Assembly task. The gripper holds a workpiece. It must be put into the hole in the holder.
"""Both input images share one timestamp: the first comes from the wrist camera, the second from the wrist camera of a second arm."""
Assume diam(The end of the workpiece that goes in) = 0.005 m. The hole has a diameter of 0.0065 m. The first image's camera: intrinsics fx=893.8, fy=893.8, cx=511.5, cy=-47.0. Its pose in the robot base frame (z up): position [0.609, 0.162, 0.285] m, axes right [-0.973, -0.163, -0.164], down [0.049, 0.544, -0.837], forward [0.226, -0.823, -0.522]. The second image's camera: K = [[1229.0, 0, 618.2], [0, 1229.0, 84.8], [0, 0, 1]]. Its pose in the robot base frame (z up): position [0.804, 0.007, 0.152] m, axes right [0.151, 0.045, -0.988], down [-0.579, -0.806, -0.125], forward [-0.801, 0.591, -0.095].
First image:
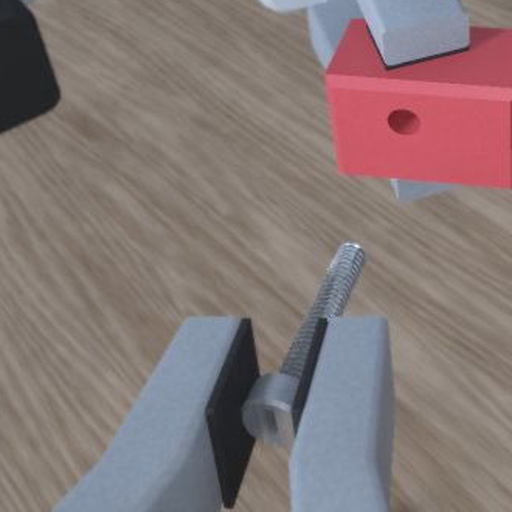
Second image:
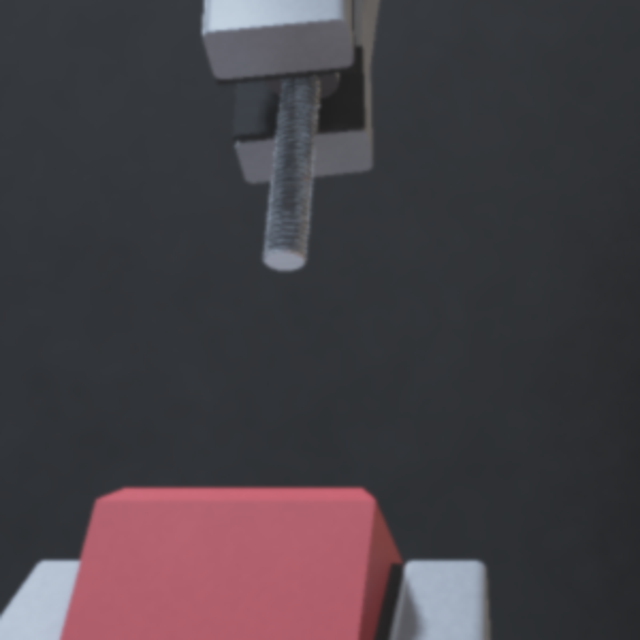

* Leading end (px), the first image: [353, 253]
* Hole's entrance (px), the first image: [404, 122]
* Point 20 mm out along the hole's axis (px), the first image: [377, 200]
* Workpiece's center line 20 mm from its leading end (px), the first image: [304, 358]
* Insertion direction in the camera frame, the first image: [0.13, -0.51, 0.85]
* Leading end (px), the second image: [284, 261]
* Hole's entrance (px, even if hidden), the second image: [236, 536]
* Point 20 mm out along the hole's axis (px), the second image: [270, 357]
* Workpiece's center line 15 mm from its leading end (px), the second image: [294, 154]
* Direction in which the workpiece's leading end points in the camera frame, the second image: [0.07, 0.82, -0.57]
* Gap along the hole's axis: 31.9 mm
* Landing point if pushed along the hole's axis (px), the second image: [231, 533]
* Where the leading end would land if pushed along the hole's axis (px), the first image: [399, 120]
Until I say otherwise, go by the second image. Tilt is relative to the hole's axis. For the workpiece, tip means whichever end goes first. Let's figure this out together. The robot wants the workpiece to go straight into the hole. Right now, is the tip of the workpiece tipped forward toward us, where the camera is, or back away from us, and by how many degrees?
Back away from us, 2.1 degrees.
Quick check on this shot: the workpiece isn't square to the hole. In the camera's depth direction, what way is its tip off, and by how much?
Away from the camera, 2.1°
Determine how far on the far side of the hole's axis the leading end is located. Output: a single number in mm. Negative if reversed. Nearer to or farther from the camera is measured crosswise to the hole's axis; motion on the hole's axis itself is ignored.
-0.7
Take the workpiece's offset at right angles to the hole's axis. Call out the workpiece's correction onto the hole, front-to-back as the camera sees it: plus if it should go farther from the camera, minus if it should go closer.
+0.7 mm
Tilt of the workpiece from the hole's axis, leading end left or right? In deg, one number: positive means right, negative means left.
+4.9
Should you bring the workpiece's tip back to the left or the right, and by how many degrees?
The left, 4.9°
